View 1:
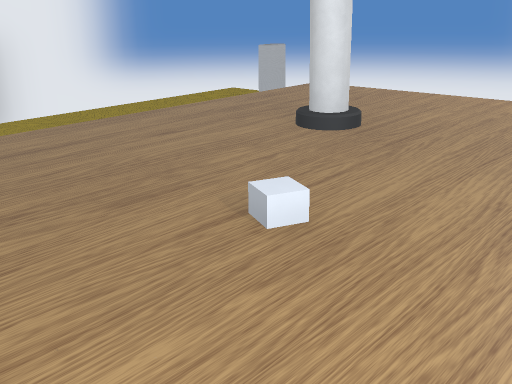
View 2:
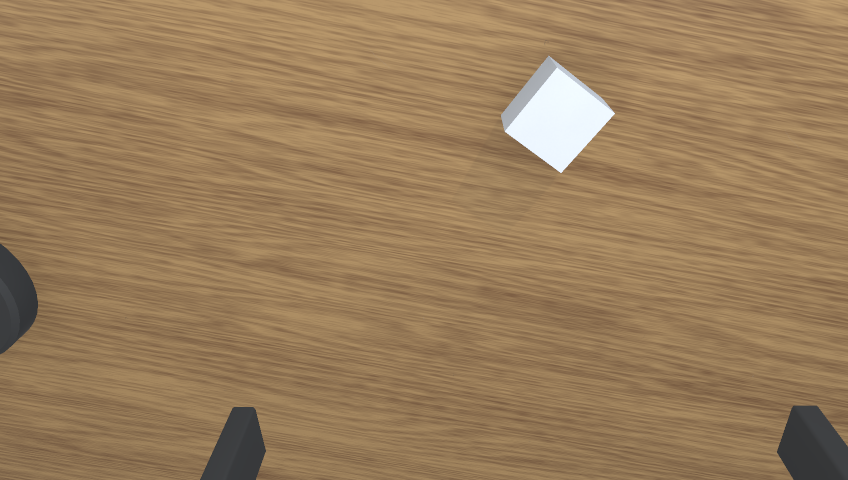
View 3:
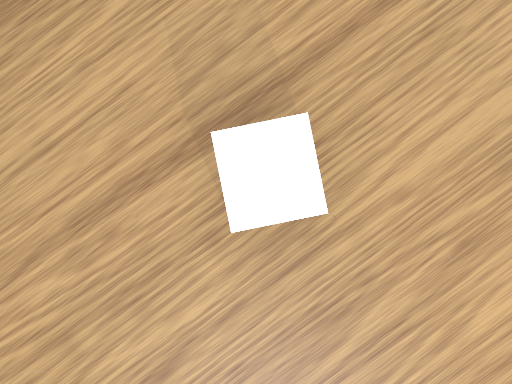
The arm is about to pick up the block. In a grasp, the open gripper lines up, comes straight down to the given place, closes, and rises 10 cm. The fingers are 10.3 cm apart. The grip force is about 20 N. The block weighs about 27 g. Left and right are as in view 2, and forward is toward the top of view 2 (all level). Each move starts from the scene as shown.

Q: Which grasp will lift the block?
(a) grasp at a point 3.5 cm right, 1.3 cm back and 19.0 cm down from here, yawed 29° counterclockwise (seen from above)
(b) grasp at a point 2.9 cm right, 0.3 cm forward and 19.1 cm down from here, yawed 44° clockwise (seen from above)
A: (b)

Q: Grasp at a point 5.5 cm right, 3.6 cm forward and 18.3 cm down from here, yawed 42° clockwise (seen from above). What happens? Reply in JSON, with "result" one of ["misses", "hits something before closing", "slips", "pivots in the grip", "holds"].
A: {"result": "misses"}

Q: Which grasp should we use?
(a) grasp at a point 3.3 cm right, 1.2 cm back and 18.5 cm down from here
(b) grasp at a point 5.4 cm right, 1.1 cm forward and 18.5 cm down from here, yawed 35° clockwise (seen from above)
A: (b)

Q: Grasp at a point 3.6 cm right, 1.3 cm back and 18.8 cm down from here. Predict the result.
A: It slips out as the fingers close.

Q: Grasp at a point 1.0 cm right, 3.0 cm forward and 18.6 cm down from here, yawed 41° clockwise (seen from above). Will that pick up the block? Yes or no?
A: Yes

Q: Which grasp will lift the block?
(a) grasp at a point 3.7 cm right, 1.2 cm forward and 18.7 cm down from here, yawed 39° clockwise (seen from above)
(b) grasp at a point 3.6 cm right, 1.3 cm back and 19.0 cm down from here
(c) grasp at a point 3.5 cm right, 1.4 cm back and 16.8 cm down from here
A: (a)

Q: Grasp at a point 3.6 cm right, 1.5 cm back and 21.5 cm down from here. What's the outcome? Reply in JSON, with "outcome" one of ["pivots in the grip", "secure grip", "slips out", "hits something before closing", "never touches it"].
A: {"outcome": "hits something before closing"}
